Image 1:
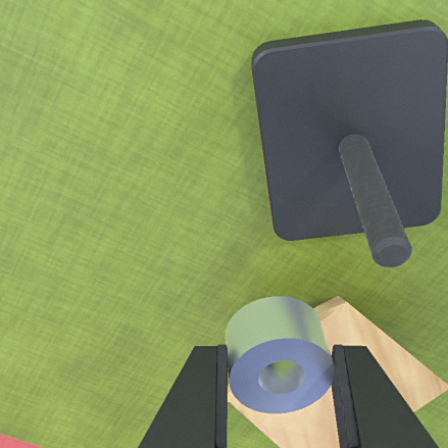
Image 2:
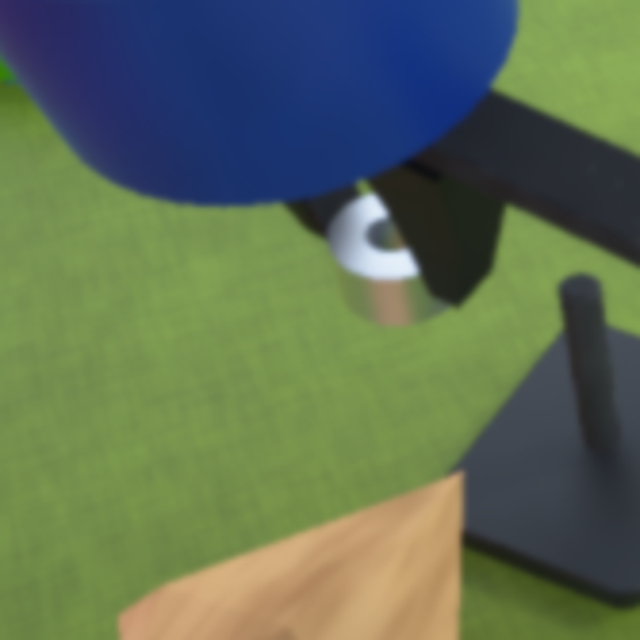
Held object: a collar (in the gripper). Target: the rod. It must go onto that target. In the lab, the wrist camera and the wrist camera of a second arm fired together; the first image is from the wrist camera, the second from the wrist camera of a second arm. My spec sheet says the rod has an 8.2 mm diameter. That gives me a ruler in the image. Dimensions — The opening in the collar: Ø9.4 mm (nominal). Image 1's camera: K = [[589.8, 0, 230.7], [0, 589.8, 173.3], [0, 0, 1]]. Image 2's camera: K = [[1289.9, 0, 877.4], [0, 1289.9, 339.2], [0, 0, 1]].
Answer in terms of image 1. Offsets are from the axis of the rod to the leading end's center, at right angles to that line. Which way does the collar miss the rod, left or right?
left
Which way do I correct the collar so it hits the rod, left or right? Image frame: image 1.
right
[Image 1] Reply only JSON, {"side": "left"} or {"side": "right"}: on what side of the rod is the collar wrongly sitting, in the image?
{"side": "left"}
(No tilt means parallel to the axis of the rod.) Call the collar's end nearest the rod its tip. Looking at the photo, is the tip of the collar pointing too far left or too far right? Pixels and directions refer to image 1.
It's pointing too far left.
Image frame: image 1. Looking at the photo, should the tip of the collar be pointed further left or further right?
It should be pointed further right.
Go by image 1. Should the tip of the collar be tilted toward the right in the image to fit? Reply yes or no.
yes
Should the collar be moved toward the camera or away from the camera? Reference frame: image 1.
toward the camera
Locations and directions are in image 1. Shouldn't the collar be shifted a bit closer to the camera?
Yes
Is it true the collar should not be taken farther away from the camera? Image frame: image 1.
Yes
